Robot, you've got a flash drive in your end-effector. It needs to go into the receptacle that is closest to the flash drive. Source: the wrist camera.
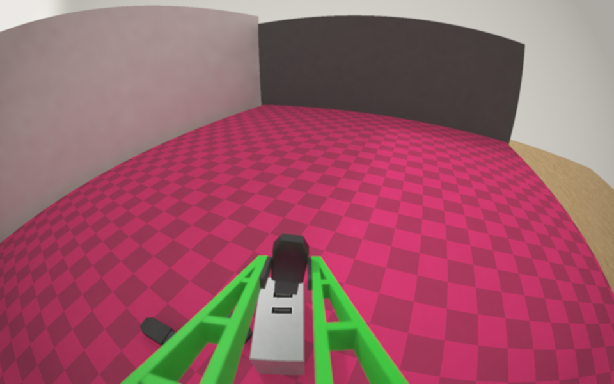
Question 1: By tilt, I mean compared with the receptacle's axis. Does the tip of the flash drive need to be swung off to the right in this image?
Yes.
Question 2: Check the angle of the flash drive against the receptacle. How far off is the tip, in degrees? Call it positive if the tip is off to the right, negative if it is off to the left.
-8°
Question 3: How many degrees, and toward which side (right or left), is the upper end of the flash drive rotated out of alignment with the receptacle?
8° to the right
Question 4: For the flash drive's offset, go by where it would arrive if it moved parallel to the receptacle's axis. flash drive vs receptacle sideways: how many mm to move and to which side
3.7 mm, left
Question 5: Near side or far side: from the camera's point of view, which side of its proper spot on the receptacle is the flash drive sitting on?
Near side
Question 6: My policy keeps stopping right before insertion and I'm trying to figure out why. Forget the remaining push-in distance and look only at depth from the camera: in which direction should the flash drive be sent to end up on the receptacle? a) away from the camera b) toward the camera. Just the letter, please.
a
